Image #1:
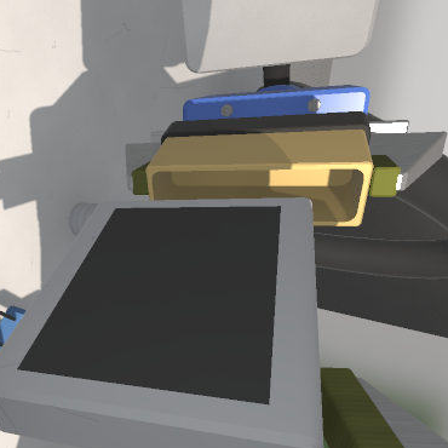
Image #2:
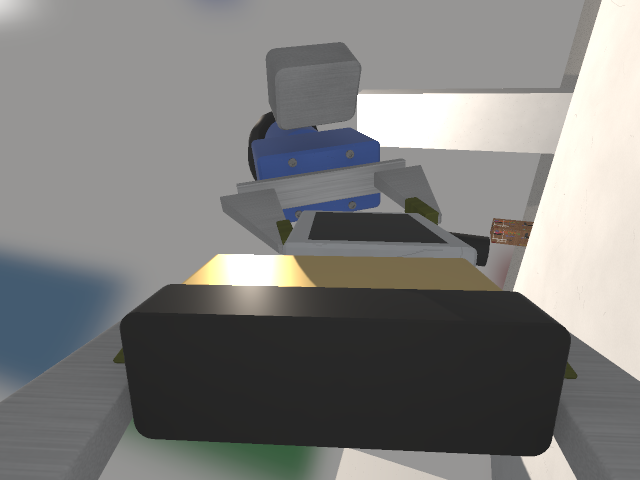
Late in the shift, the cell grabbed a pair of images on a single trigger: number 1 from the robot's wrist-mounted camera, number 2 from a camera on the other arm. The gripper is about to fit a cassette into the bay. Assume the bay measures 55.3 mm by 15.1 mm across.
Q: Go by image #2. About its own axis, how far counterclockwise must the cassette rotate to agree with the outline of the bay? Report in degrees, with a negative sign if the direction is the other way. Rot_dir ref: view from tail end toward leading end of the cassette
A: -1.1
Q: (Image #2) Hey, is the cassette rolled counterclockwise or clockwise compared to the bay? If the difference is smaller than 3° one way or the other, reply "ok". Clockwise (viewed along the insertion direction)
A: ok
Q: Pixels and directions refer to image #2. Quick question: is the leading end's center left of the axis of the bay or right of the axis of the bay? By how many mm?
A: right, 11.1 mm
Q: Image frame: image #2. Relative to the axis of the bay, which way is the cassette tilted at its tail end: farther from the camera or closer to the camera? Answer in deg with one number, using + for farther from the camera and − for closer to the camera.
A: 0.8
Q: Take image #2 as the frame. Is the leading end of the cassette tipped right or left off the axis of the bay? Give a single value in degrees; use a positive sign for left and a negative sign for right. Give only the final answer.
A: -1.5
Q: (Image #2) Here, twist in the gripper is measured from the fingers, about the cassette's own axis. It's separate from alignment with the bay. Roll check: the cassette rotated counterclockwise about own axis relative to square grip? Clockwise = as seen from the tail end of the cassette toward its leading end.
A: yes
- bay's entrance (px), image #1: x=248, y=195
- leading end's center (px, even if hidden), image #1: x=198, y=220
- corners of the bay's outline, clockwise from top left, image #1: x=150, y=171, x=366, y=168, x=355, y=222, x=156, y=217
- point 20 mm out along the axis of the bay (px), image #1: x=239, y=233
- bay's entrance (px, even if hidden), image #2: x=338, y=292
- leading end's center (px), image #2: x=378, y=269
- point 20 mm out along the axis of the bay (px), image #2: x=338, y=265
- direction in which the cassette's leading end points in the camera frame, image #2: [-0.03, 0.23, -0.97]
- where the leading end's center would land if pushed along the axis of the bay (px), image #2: x=385, y=290
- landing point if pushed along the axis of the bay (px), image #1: x=208, y=193
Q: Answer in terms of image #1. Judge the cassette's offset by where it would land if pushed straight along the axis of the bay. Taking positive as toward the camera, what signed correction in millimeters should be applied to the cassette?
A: +2.3 mm
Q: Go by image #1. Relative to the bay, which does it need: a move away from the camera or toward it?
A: toward
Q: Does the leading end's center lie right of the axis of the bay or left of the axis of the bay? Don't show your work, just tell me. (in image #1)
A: left
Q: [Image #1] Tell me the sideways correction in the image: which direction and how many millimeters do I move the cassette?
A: Right, 10.9 mm
